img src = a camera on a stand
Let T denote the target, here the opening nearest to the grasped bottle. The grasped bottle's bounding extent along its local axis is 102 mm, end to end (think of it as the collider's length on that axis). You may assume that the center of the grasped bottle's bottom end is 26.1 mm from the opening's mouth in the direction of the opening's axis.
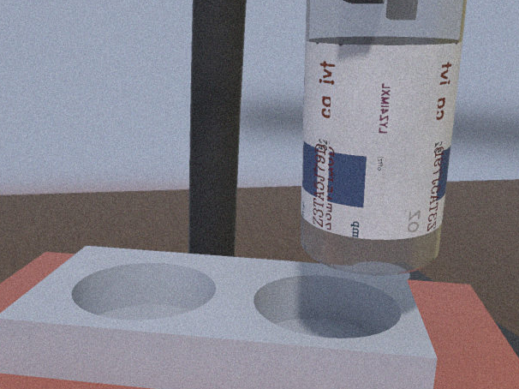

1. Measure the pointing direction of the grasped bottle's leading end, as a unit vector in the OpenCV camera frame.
[0.01, 0.94, 0.33]
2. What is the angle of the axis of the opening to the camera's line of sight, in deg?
66 degrees
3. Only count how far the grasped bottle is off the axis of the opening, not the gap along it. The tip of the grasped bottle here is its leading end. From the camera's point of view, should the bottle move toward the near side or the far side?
Toward the far side.
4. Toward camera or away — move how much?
6.4 mm away from the camera.
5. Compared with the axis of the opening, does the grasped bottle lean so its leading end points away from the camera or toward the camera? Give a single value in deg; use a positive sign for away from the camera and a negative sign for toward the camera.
5
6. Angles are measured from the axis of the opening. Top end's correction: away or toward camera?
away
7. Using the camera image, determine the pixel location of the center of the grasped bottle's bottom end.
(367, 247)
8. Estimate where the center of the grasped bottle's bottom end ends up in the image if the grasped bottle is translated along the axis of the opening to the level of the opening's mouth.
(361, 314)
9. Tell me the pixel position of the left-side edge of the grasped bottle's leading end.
(306, 243)
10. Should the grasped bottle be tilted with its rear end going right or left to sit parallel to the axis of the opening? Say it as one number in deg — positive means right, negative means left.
1
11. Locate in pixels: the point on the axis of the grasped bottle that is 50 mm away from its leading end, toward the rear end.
(377, 108)
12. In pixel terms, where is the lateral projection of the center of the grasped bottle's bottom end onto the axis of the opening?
(331, 238)
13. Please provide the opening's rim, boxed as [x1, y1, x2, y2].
[253, 275, 401, 338]
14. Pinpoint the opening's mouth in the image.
(326, 302)
